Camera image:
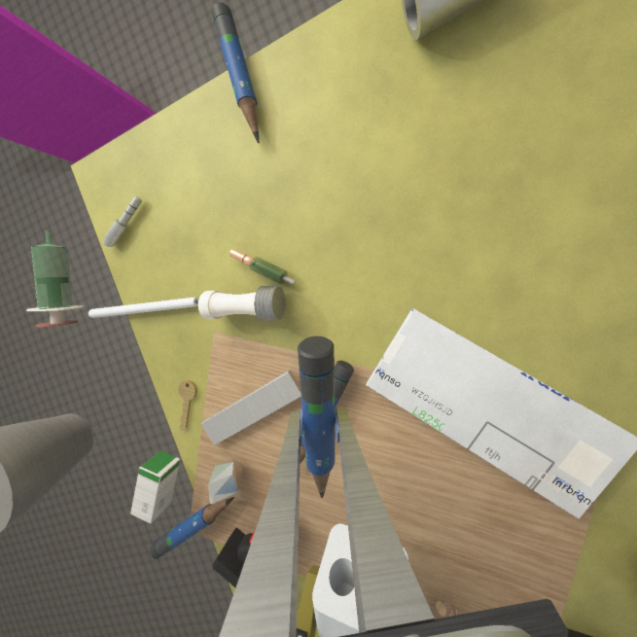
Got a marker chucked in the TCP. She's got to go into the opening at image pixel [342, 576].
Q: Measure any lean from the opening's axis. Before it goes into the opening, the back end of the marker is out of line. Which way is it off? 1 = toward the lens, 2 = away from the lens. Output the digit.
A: 1
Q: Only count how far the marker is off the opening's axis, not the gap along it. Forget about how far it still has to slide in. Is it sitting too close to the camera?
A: No
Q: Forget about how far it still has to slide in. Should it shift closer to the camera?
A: Yes
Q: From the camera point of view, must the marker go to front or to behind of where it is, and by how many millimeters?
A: To front, 15.9 mm
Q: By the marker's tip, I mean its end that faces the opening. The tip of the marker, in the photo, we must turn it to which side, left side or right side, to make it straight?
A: right
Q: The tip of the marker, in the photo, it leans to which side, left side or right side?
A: left
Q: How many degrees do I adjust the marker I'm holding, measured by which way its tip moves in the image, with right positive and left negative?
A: 2°
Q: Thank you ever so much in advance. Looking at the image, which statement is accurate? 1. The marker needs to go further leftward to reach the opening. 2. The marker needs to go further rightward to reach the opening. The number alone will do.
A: 2
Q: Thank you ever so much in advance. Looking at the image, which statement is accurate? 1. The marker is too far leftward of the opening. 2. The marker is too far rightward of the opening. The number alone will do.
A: 1
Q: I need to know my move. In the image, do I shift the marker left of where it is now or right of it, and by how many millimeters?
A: Right of it, 8.0 mm
